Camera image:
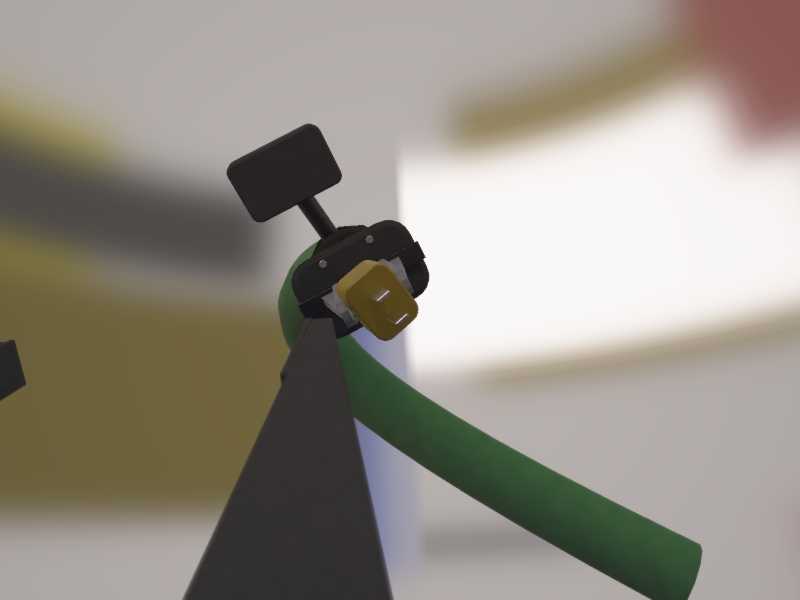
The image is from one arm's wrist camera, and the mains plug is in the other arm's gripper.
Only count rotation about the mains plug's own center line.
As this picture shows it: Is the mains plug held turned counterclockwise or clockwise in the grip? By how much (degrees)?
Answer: counterclockwise, 11°
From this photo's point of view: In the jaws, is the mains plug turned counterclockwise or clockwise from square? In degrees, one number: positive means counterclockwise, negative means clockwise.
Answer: +11
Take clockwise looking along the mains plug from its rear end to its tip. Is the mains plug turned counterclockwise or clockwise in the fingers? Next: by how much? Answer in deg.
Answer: clockwise, 11°
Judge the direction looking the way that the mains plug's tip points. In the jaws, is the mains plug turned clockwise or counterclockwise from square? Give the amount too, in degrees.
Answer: clockwise, 11°
